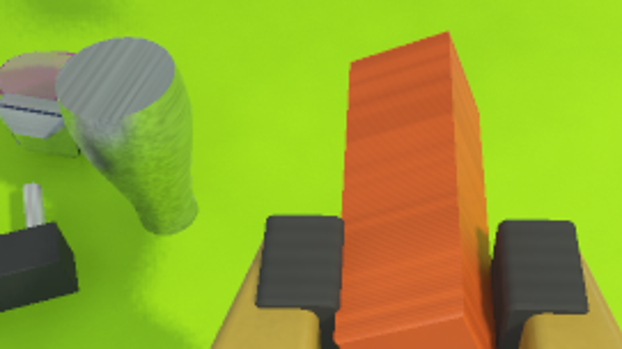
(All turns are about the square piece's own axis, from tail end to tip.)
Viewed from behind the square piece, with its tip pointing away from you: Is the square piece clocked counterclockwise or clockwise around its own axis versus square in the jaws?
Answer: counterclockwise
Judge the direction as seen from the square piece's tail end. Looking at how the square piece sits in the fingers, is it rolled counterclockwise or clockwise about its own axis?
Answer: counterclockwise
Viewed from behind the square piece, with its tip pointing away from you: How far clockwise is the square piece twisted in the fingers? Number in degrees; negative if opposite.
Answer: -22
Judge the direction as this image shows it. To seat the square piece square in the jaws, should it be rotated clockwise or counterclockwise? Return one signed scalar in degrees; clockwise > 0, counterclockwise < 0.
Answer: 22
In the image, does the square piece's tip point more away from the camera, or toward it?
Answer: away
